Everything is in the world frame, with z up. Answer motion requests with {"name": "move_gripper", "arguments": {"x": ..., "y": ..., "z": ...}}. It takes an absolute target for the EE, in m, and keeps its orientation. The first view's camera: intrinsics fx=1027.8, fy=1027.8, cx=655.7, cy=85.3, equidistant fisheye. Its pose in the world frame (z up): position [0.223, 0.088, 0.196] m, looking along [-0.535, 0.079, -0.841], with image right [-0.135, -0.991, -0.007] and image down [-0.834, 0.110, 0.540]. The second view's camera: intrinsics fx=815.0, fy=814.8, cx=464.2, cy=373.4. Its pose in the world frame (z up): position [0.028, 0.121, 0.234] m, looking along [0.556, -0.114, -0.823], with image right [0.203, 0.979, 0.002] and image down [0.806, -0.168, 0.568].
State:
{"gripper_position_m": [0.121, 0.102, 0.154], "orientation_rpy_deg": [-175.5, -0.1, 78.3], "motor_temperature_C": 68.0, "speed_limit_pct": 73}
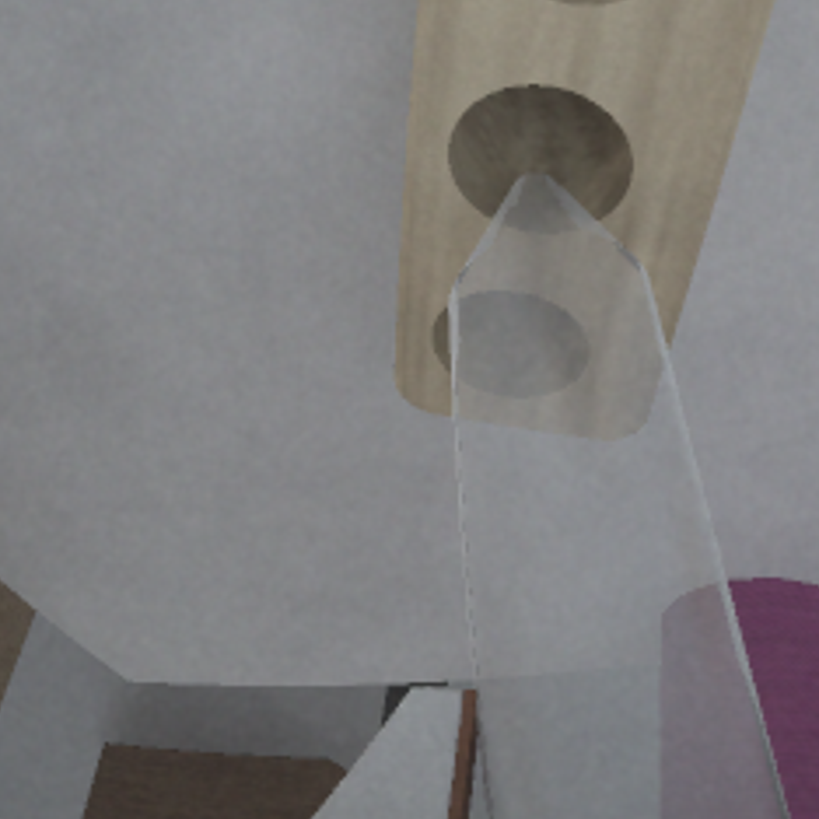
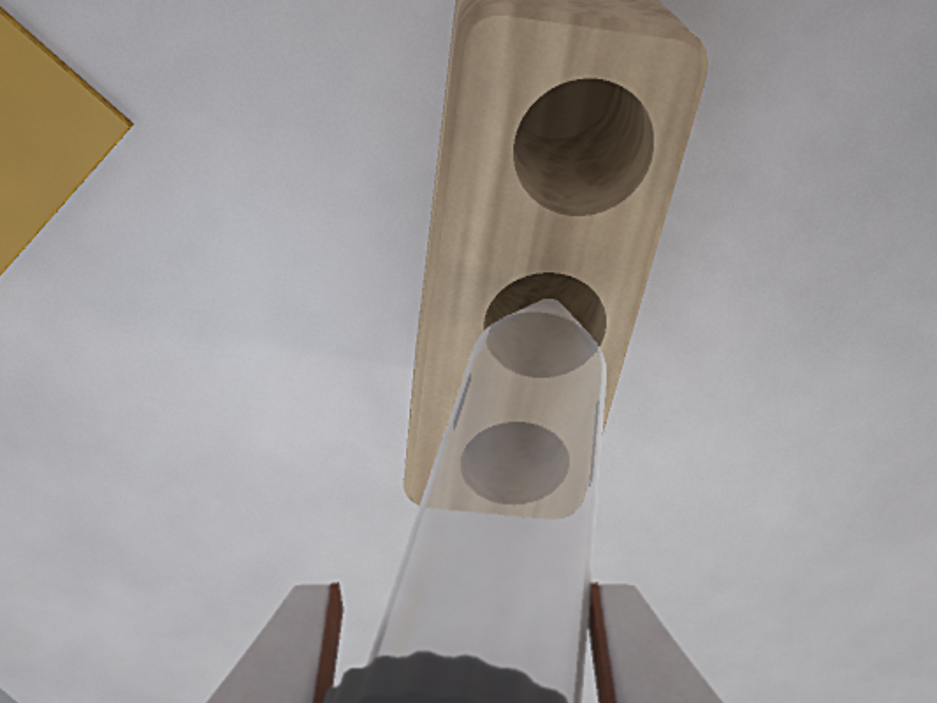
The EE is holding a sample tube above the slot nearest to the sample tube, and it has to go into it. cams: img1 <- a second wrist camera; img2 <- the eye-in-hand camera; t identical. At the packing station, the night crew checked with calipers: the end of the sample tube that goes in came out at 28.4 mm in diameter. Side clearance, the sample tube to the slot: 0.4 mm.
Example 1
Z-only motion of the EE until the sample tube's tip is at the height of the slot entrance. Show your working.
Now at [0.121, 0.102, 0.154]
Move by [0.000, 0.000, -0.001]
x: 0.121 + 0.000 = 0.121
y: 0.102 + 0.000 = 0.102
z: 0.154 - 0.001 = 0.153
So: {"name": "move_gripper", "arguments": {"x": 0.121, "y": 0.102, "z": 0.153}}
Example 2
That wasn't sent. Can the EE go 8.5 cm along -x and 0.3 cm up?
{"name": "move_gripper", "arguments": {"x": 0.036, "y": 0.102, "z": 0.157}}
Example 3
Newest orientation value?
[-175.5, -0.1, 78.3]
